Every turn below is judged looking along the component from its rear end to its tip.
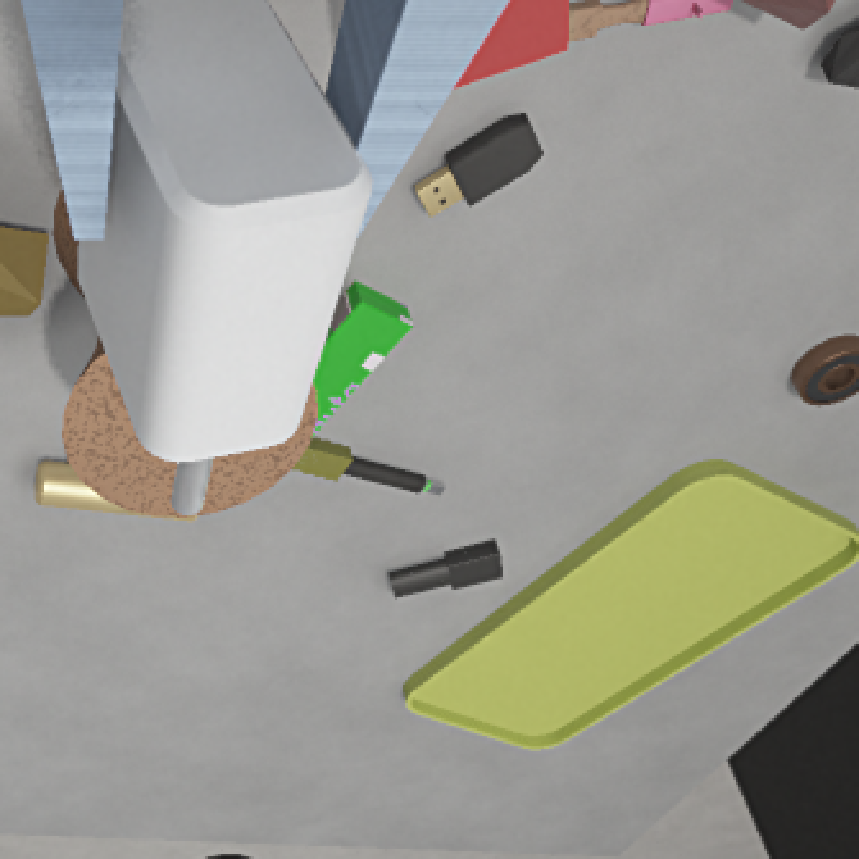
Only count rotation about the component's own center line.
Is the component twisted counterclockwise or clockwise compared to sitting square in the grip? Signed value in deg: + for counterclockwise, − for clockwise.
+13
